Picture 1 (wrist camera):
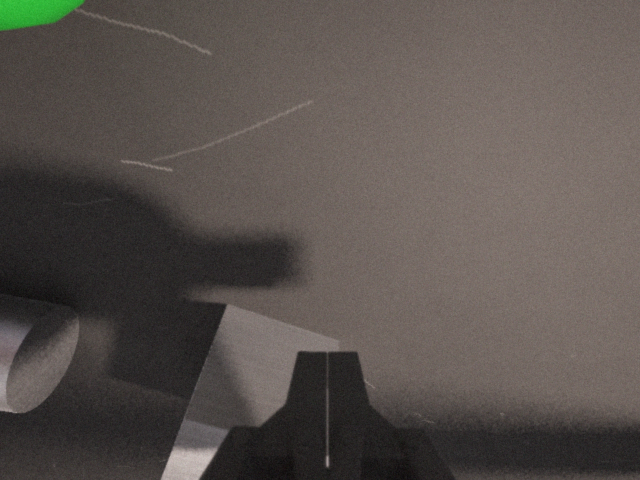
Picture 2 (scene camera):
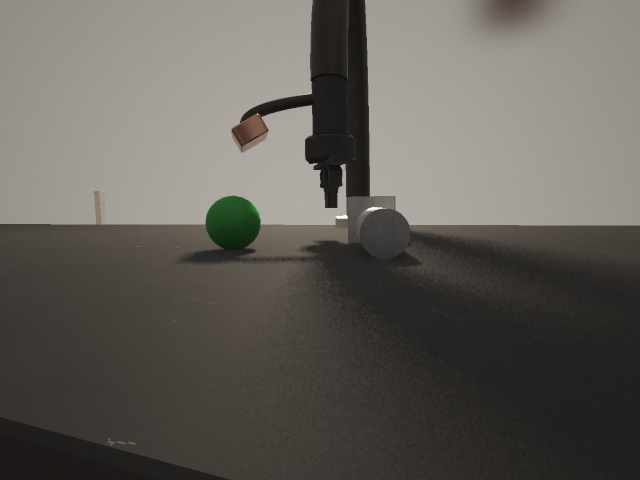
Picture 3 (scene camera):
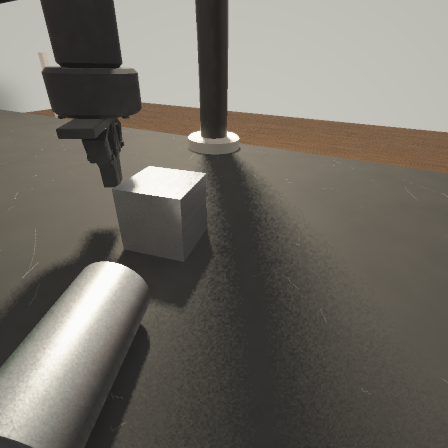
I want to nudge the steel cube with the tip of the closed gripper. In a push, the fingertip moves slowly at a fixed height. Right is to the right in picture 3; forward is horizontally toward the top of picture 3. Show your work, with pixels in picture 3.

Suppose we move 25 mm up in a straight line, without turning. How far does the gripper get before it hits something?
Path of the gripper's tip: (113, 183) to (108, 154)
Height above the table: 40 mm to 65 mm
Nothing is in the way.
Answer: All the way
